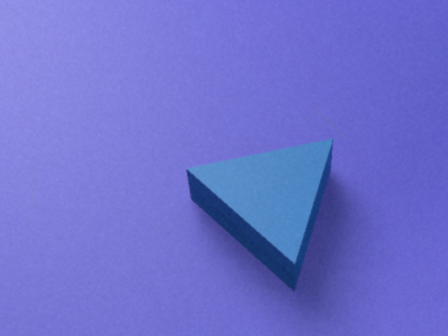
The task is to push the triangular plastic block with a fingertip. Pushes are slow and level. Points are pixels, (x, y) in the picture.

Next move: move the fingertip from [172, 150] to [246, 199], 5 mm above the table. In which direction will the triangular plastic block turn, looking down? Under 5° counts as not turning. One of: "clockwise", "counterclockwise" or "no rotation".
counterclockwise
